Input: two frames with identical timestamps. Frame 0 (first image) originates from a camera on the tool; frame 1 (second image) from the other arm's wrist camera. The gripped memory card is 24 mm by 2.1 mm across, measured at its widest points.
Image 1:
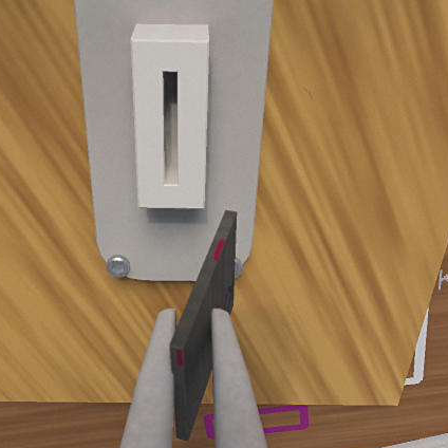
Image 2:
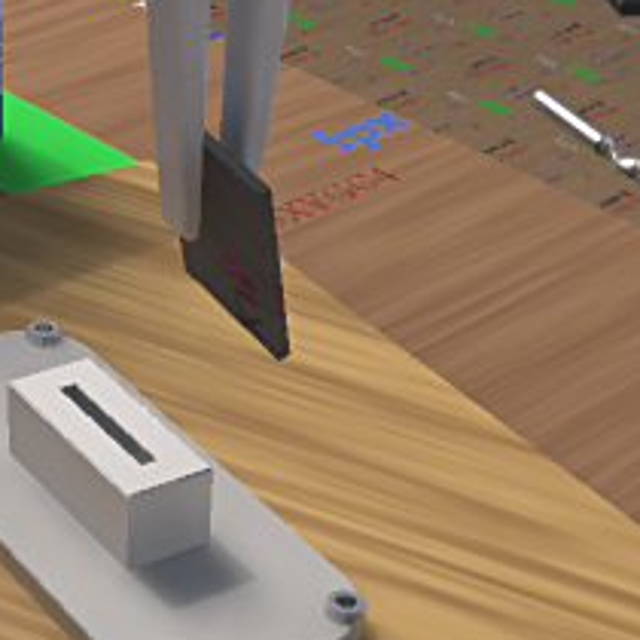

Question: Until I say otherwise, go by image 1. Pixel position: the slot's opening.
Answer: (170, 131)
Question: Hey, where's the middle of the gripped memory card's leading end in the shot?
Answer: (230, 260)
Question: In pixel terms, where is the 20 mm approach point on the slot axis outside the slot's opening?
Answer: (166, 172)
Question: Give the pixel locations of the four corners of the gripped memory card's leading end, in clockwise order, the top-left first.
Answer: (225, 209), (237, 211), (233, 304), (223, 302)
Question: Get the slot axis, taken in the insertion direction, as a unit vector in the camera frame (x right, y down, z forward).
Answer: [0.00, -0.55, 0.83]
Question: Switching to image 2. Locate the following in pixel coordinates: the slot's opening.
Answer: (107, 423)
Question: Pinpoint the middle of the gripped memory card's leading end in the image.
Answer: (236, 312)
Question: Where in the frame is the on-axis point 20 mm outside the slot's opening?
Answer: (109, 310)
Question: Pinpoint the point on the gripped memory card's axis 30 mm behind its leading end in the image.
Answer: (214, 155)
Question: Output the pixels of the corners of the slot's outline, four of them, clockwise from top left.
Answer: (59, 388), (75, 383), (157, 459), (141, 464)
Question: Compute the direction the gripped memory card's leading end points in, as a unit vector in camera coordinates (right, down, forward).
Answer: [0.12, 0.56, 0.82]
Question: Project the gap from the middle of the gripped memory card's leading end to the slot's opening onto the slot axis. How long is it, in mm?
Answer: 24 mm
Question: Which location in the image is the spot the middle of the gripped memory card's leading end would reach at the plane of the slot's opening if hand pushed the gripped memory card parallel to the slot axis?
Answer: (228, 451)
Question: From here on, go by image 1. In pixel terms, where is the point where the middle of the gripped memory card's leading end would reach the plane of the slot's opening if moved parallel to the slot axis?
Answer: (224, 200)
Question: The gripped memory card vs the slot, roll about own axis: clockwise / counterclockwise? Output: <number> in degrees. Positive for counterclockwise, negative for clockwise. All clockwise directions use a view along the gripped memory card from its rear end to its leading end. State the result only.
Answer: 1
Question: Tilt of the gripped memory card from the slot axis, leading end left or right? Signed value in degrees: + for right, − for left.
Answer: 17
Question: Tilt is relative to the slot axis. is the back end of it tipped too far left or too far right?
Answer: left
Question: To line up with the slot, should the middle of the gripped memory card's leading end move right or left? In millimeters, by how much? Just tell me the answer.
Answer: left, 11 mm
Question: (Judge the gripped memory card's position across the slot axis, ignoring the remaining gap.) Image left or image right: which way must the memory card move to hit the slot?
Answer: Image left
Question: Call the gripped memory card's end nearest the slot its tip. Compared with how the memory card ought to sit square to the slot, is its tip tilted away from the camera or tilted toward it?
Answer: Toward it
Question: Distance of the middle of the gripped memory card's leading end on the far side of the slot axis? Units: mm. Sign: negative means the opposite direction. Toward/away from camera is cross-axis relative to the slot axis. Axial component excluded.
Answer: 16
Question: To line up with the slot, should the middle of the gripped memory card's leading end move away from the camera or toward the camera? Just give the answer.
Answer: toward
